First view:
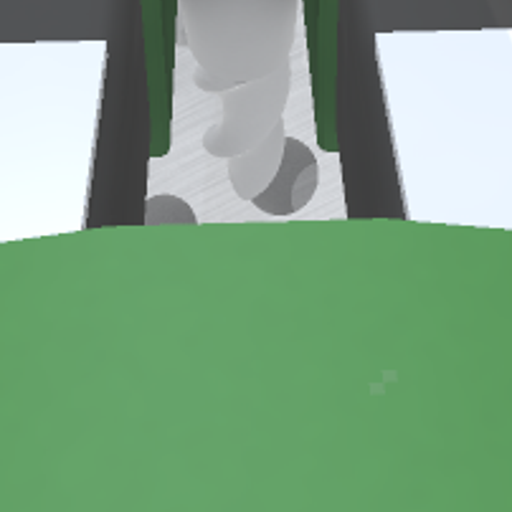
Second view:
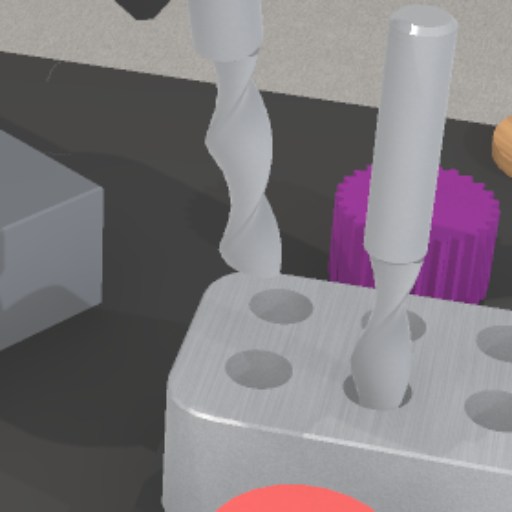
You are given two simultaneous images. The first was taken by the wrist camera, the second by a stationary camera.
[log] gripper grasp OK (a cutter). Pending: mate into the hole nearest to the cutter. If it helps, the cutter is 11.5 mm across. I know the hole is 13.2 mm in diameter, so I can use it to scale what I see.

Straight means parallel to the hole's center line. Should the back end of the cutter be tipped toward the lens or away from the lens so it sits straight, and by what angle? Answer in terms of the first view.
Away from the lens, 16°
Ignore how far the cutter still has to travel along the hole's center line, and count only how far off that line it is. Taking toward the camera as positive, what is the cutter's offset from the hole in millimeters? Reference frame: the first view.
3.0 mm
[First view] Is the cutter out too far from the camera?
No
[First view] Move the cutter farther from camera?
Yes
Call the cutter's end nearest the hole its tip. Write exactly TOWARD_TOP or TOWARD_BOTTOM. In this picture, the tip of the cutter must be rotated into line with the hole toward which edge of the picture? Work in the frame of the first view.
TOWARD_TOP
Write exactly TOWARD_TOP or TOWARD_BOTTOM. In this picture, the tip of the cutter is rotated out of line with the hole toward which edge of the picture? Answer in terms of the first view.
TOWARD_BOTTOM
